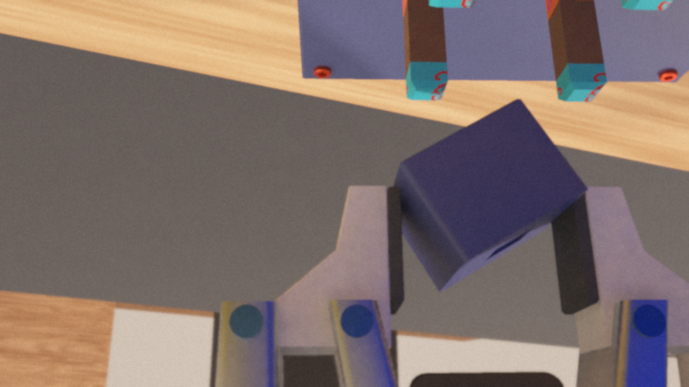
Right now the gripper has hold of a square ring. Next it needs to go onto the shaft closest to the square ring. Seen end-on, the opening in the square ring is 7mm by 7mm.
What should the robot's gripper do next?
Tilt the square ring's tail end 30° left and 6° closer to the camera, pivoting on its leading end. Shift the square ring 2.9 mm left and 3.1 mm farther from the camera. Then guide it straight on.

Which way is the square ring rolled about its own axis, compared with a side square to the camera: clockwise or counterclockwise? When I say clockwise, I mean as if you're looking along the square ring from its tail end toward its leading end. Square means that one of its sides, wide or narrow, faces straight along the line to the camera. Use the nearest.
clockwise

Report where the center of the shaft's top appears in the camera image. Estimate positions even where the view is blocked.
(427, 94)

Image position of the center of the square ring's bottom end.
(448, 157)

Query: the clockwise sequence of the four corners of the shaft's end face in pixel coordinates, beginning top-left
(416, 88), (441, 88), (437, 100), (412, 100)

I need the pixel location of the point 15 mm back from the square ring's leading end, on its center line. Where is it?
(501, 233)

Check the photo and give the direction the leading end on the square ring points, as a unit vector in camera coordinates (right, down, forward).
[-0.51, -0.82, 0.28]

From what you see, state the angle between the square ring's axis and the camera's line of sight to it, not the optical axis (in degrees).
76°

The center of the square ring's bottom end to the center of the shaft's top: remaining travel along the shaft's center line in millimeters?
13.4 mm

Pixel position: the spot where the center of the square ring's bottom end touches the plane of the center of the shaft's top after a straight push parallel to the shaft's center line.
(443, 84)
